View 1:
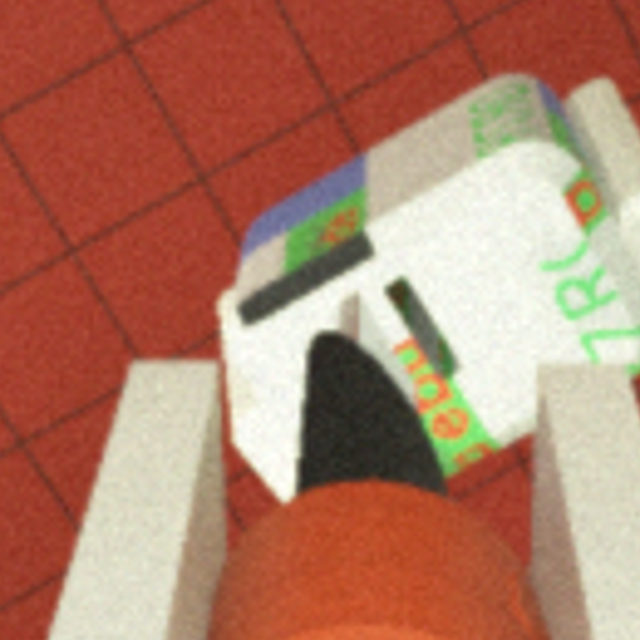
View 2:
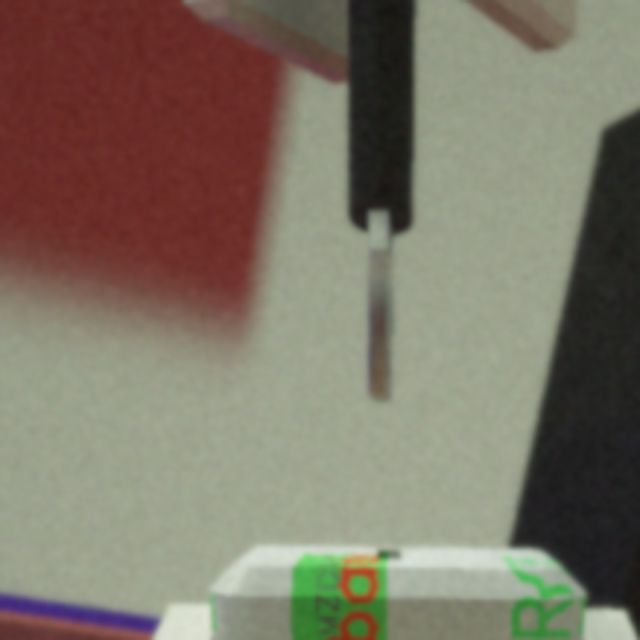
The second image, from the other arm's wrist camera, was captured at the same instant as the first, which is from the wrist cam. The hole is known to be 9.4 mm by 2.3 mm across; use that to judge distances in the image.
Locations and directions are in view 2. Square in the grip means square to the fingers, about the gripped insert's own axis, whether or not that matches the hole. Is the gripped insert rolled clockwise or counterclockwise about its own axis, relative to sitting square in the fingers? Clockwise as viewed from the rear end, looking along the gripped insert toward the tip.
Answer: Counterclockwise
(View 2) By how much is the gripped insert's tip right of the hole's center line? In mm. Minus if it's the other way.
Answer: -1
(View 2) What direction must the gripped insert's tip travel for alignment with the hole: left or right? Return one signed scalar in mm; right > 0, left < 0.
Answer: 1
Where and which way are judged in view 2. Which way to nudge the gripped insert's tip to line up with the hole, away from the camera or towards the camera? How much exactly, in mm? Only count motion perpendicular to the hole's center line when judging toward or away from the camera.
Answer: Towards, 5 mm
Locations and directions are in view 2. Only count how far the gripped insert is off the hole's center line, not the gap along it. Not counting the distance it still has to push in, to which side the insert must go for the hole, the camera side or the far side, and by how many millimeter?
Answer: To the camera side, 5 mm.
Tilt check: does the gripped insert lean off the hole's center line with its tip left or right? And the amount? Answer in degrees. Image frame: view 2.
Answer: 0°
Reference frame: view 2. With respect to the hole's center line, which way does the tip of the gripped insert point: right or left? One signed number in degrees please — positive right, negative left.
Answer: 0
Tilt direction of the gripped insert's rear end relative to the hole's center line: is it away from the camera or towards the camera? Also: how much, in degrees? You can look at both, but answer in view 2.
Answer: 0°
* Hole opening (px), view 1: (423, 329)
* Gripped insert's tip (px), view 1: (378, 343)
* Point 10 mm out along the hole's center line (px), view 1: (426, 378)
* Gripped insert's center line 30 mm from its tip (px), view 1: (378, 539)
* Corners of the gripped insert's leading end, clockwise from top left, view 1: (339, 300), (359, 289), (415, 386), (396, 396)
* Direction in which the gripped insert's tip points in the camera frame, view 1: [-0.01, -0.44, 0.90]
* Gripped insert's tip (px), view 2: (380, 399)
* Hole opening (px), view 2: (388, 554)
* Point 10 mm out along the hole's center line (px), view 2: (389, 441)
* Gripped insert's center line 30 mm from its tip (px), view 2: (382, 38)
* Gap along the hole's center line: 14 mm
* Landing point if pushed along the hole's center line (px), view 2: (380, 548)
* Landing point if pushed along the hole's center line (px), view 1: (378, 277)
